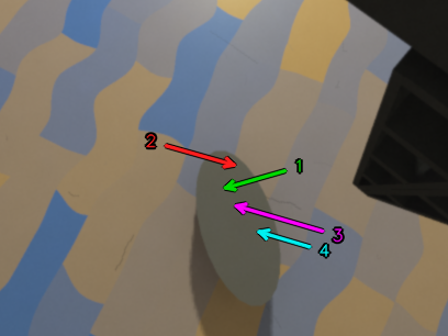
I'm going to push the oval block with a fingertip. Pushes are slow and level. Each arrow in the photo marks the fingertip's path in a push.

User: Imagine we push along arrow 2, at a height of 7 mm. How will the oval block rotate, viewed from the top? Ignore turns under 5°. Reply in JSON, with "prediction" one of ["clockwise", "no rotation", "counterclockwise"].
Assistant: {"prediction": "clockwise"}
